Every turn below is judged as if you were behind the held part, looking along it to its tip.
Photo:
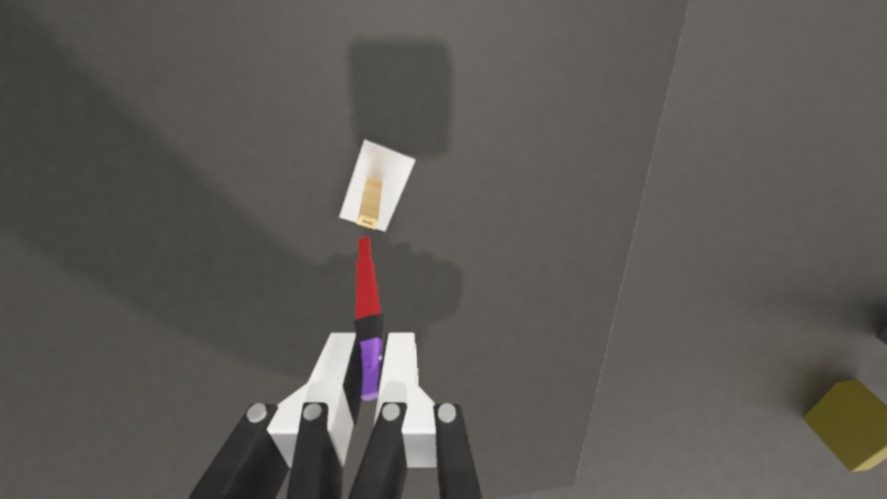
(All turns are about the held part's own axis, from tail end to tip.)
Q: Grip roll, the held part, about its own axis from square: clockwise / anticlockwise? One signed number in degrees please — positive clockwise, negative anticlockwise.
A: -11.5
